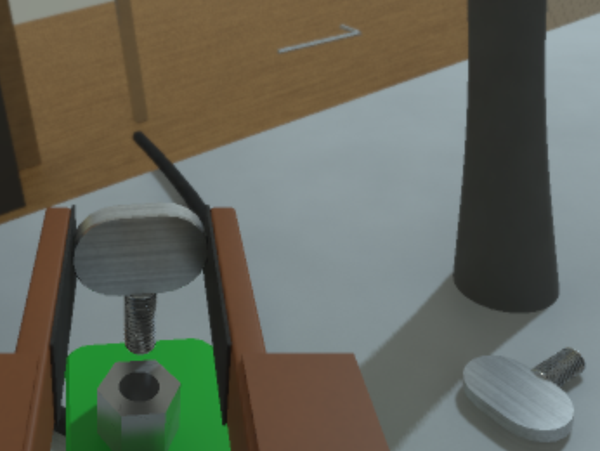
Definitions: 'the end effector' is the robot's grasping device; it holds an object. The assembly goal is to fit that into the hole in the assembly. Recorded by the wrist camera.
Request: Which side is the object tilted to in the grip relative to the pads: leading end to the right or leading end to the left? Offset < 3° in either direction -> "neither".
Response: neither

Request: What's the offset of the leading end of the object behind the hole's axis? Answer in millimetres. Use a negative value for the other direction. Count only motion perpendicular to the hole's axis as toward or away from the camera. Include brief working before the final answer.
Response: Leading end at (140, 343), hole at (139, 386)
Gap along the axis ≈ 1.8 mm
Pushed straight in, it lands at (140, 351)
Its miss has a component of 34.8 px away from the viewer
Scale that way ≈ 3.95 px/mm
Offset = 34.8 / 3.95 = 8.8 mm
So: 8.8

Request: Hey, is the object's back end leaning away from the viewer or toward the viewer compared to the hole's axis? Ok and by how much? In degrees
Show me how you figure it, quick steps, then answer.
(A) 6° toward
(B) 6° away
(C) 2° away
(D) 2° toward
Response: If it were straight, the object would be seen about 52° from end-on
It's seen about 46° from end-on
Its back end leans 52 - 46 = 6° toward the viewer, so its leading end points away from the viewer
So: A
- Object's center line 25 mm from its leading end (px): (140, 230)
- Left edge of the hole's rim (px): (118, 386)
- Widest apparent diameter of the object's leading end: 31 px
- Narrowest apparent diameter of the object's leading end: 24 px
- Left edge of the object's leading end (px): (124, 343)
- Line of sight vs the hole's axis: 49°
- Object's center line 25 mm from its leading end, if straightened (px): (142, 222)
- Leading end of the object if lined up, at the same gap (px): (139, 377)
